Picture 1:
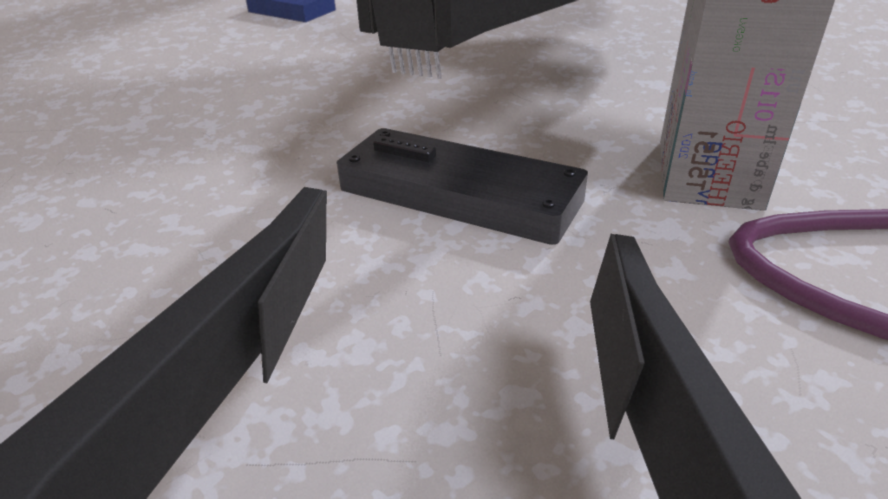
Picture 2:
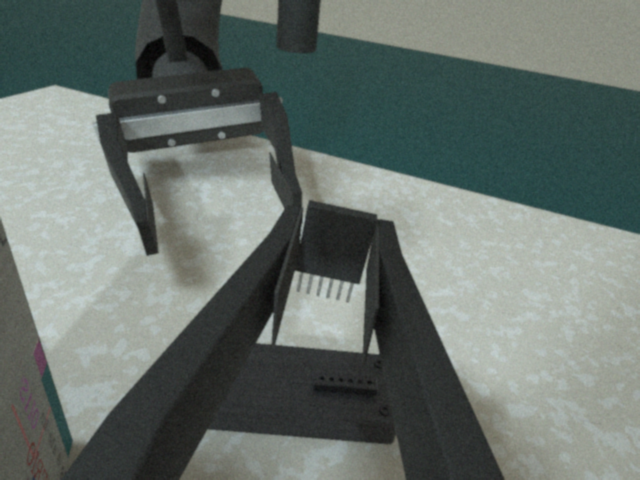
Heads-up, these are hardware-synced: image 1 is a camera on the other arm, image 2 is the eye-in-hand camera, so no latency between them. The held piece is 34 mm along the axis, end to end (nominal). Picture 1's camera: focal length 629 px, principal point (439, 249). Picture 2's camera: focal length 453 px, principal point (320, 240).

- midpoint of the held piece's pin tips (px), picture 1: (416, 75)
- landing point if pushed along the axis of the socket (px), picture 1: (421, 161)
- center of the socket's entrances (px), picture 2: (345, 379)
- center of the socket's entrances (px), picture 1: (404, 143)
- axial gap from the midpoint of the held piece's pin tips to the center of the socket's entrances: 31.2 mm
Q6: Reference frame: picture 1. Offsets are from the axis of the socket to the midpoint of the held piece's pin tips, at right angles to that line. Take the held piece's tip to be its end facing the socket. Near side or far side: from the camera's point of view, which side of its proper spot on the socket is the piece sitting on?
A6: Near side
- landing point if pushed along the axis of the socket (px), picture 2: (313, 358)
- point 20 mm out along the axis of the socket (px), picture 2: (354, 341)
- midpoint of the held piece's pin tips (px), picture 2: (322, 296)
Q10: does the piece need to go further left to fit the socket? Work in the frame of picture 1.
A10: yes
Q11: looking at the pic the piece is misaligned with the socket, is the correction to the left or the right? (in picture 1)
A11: to the left
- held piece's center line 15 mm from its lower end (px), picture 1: (409, 28)
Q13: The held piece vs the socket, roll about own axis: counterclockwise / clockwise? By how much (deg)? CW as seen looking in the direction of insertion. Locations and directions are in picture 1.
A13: 5° clockwise
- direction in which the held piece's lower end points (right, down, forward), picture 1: [0.12, 0.79, 0.60]
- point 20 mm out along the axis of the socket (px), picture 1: (400, 92)
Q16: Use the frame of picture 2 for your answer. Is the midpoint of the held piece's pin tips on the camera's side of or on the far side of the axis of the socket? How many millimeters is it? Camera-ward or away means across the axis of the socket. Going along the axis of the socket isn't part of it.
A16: 7.4 mm to the far side
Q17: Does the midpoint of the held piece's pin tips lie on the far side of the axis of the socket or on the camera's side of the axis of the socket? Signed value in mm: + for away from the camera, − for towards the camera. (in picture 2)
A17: 7.4
